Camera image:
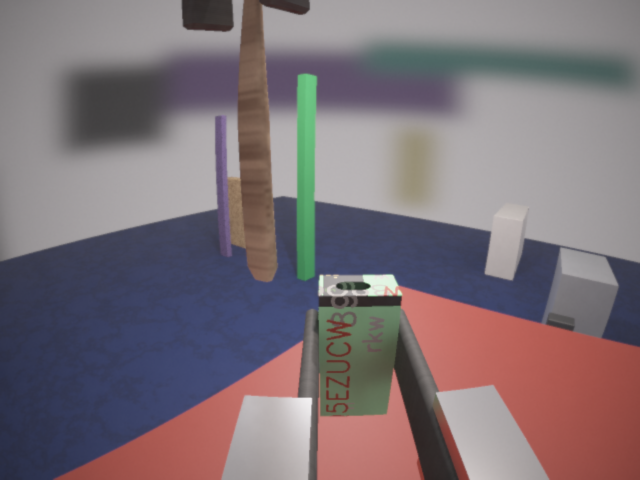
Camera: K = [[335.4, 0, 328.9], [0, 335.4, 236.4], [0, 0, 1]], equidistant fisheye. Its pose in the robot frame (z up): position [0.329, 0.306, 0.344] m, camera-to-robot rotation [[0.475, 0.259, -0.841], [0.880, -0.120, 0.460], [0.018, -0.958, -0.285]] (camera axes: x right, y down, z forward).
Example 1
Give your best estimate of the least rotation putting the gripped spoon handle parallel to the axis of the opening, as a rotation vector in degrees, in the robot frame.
[-1, 1, 0]

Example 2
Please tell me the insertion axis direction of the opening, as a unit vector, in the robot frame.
[0.01, 0.01, -1.00]

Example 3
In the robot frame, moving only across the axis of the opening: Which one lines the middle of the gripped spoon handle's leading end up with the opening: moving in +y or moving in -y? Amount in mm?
27.9 mm +y

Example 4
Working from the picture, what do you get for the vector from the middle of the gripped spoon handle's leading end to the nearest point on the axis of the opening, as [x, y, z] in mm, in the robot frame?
[6.1, 27.9, 0.4]

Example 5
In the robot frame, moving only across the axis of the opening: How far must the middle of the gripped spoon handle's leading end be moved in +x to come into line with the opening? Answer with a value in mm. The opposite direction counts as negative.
6.1

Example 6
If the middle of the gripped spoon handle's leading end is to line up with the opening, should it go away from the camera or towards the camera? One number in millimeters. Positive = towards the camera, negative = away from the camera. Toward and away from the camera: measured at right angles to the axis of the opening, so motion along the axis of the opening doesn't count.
-6.2

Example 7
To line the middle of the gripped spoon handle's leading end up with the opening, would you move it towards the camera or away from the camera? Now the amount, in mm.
6.2 mm away

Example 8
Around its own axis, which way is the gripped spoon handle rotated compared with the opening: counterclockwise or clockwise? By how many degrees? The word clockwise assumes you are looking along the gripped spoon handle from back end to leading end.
26 degrees clockwise

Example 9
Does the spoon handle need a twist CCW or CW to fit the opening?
It needs a 26° twist CCW.
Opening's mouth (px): (353, 285)
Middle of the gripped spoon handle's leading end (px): (263, 278)
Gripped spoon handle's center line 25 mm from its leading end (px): (256, 195)
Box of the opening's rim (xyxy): [335, 281, 371, 290]
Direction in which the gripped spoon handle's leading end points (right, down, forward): [0.02, 0.96, 0.29]
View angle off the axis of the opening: 65 degrees

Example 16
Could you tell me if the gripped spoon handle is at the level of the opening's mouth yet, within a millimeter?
No
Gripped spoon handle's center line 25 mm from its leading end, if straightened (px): (259, 195)
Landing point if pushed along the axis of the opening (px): (264, 295)
